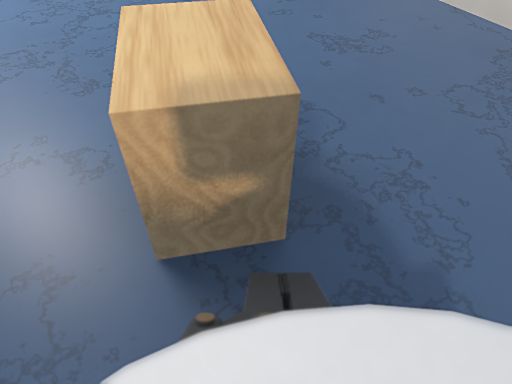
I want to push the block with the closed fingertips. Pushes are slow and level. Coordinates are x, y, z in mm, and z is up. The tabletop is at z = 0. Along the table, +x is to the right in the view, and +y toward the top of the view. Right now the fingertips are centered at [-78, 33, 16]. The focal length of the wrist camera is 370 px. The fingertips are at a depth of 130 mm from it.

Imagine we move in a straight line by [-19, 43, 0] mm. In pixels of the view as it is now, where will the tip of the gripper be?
[231, 208]

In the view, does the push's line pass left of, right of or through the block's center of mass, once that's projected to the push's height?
Through it

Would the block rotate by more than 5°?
No
